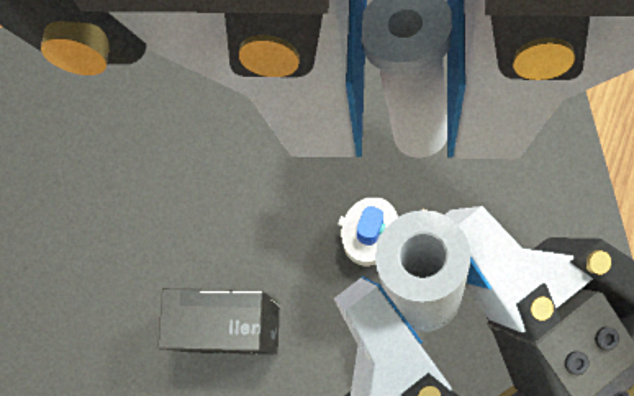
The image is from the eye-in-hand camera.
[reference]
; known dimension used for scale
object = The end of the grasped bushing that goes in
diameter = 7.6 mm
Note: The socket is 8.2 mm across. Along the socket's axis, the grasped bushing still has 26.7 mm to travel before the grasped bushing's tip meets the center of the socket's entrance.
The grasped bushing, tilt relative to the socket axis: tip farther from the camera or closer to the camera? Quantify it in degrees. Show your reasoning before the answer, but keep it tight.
Tip at [420, 134]
20 mm back along its center line: [406, 29]
If it were straight, that would be at [418, 45]
The difference has a component of 17.2 px farther from the camera
At about 8.02 px/mm, that's 17.2 / 8.02 = 2.1 mm
Its rear end leans asin(2.1 / 20) = 6° that way, so its tip points closer to the camera
So: 6 degrees closer

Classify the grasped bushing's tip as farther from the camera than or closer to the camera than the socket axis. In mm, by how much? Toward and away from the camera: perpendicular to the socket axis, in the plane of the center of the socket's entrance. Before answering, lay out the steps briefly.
Tip at [420, 134], socket at [422, 255]
Gap along the axis ≈ 26.7 mm
Pushed straight in, it lands at [422, 204]
Its miss has a component of 50.4 px farther from the camera
Scale that way ≈ 5.27 px/mm
Offset = 50.4 / 5.27 = 9.6 mm
So: 9.6 mm farther

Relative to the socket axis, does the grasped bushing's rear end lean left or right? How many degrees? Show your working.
Tip at [420, 134]
20 mm back along its center line: [406, 29]
If it were straight, that would be at [418, 45]
The difference has a component of 12.1 px left
At about 9.17 px/mm, that's 12.1 / 9.17 = 1.3 mm
Its rear end leans asin(1.3 / 20) = 4° that way, so its tip points right
So: 4 degrees left
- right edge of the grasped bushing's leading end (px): [447, 131]
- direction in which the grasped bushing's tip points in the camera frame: [0.12, 0.33, 0.94]
